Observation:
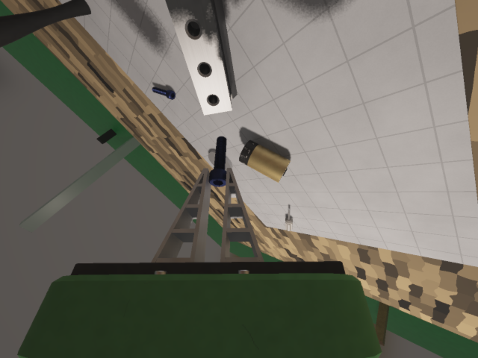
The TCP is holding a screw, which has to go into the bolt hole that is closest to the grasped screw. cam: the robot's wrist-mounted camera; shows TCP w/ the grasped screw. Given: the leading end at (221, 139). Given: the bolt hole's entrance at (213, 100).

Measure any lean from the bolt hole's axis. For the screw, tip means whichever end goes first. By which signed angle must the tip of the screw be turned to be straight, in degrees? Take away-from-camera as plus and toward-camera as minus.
+6°
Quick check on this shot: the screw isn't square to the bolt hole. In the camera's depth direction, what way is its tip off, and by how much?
Toward the camera, 6°
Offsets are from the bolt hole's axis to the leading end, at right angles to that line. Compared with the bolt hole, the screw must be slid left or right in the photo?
Left
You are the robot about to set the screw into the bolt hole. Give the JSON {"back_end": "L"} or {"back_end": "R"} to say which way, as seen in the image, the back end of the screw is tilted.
{"back_end": "L"}
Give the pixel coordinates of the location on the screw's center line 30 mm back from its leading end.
(219, 171)
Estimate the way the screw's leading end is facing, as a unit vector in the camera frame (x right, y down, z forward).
[0.00, -0.84, 0.55]
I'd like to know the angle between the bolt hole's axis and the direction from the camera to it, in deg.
29°
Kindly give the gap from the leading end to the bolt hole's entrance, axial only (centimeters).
6.09 cm
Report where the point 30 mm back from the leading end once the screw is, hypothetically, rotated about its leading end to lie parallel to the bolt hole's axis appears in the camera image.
(222, 168)
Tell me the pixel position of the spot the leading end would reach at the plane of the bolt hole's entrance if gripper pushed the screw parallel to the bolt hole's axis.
(220, 98)
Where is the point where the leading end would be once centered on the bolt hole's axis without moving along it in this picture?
(212, 141)
